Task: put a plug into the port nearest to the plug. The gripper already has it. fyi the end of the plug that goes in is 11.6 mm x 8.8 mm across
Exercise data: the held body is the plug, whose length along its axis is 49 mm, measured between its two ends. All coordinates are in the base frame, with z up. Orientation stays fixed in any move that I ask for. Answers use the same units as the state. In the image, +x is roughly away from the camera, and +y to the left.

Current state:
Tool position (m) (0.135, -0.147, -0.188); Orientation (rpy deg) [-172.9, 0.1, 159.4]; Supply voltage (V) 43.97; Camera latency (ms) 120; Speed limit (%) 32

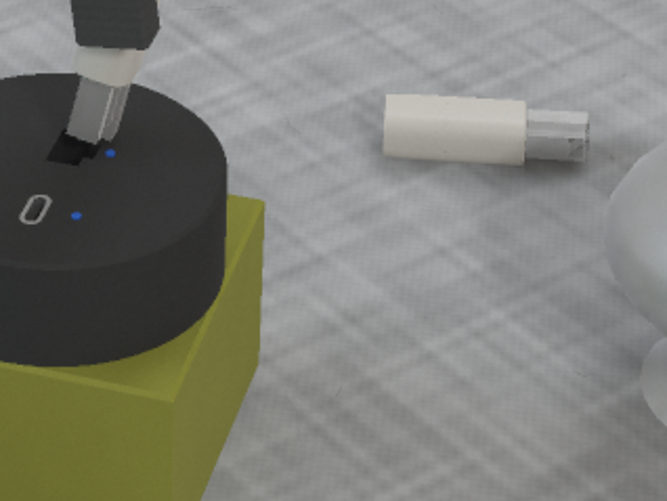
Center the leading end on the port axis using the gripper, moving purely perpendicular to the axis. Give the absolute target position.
(0.132, -0.143, -0.188)
